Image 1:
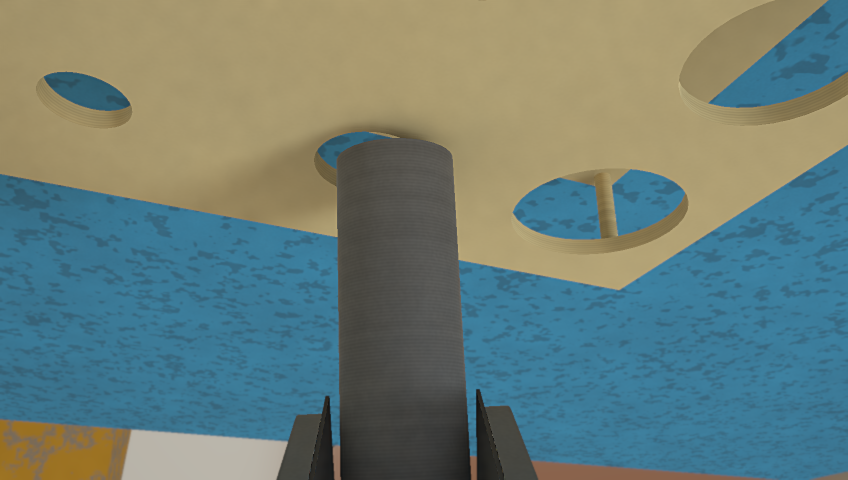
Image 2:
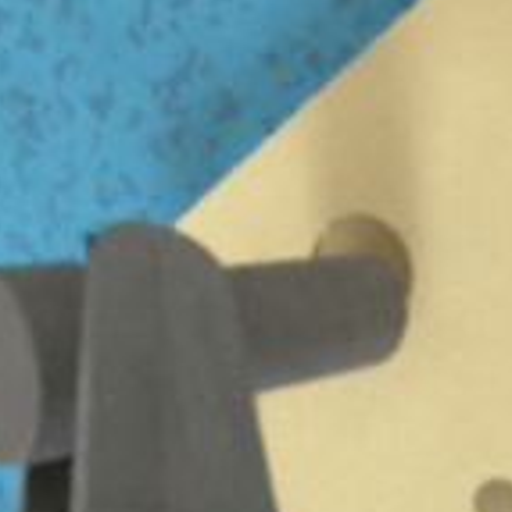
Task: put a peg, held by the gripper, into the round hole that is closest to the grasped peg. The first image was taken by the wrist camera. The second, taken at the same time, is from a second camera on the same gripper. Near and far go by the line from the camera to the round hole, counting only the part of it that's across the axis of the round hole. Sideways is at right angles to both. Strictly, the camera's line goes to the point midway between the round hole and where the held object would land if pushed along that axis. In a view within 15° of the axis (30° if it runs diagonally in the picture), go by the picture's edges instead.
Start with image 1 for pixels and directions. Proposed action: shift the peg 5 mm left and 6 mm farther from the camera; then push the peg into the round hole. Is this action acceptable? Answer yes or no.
No. Swing the peg's tail end 4.4° left and 11.7° closer to the camera, pivoting on its leading end. Then make that move, and guide it straight in.
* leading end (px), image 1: (394, 161)
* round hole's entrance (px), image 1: (370, 165)
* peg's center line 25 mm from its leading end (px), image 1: (398, 277)
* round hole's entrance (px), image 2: (359, 271)
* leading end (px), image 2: (361, 310)
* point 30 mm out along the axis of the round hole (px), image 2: (283, 297)
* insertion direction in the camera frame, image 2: [0.66, -0.11, 0.74]
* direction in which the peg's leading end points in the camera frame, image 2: [0.80, -0.04, 0.60]
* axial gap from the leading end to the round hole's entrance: 3 mm
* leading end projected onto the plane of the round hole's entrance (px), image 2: (367, 307)
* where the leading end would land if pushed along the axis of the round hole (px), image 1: (395, 150)
